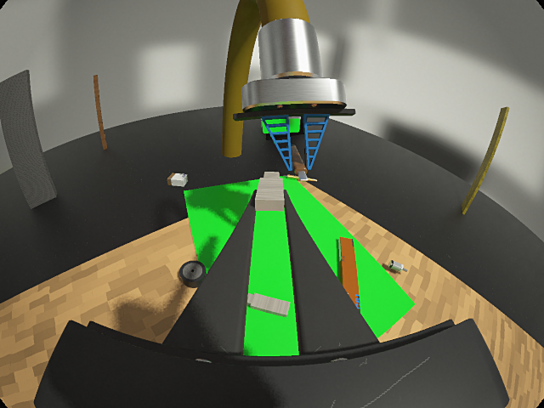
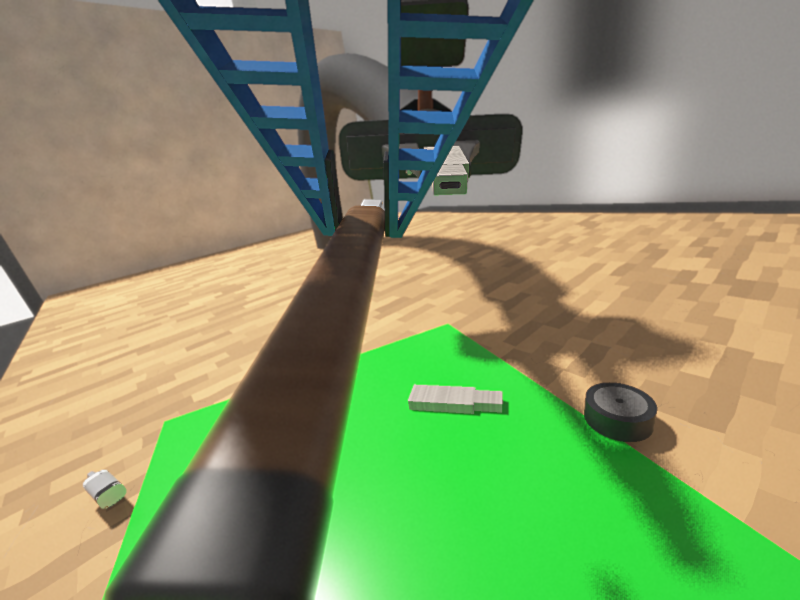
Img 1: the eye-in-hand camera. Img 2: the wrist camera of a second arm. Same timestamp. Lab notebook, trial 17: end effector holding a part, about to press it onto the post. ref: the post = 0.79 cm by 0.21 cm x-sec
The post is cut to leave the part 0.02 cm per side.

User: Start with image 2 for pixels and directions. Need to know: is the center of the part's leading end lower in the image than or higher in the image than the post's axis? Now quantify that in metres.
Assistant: 0.0063 m higher
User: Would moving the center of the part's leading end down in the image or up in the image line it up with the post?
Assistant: Down
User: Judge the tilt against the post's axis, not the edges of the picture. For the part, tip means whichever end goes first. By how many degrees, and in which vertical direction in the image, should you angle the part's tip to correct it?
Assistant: 5° up
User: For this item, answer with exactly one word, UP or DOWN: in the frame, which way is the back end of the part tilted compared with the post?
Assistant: UP
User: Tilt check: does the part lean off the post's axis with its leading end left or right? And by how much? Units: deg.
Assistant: 1 degree left
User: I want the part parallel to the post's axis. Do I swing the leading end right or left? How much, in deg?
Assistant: 1 degree right
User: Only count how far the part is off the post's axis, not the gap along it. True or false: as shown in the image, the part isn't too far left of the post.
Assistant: True
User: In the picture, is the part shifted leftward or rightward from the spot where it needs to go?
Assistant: It's shifted rightward.
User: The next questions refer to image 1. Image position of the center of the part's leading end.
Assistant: (271, 175)
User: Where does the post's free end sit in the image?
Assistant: (304, 180)
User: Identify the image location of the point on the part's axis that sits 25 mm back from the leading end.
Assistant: (271, 185)
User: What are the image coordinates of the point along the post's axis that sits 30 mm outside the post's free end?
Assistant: (309, 195)
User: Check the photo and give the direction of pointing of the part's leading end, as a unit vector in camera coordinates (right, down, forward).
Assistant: [0.02, -0.43, 0.90]
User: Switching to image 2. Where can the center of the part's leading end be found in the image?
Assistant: (450, 185)
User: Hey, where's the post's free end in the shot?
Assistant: (373, 202)
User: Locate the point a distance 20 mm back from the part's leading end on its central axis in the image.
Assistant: (446, 173)
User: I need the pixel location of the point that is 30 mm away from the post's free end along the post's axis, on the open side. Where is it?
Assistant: (378, 187)
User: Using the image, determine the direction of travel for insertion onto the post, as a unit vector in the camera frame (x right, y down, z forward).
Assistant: [-0.01, 0.51, -0.86]
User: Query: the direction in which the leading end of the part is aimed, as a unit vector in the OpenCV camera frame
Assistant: [-0.03, 0.57, -0.82]
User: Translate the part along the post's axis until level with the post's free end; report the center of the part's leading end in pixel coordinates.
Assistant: (450, 185)
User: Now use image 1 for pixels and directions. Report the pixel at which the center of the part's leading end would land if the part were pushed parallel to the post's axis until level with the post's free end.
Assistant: (271, 175)
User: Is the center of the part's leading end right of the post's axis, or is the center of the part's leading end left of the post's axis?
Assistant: Left
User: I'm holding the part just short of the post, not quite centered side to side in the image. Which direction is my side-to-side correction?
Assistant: Rightward.
